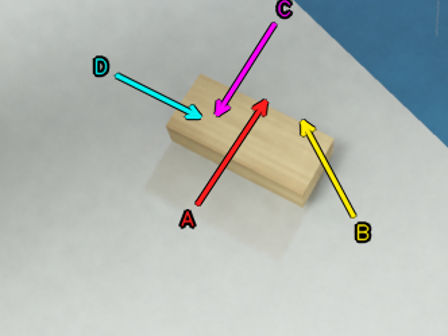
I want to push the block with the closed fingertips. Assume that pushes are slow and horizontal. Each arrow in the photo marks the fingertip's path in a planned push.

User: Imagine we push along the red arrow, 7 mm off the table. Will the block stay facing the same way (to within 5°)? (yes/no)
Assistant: no
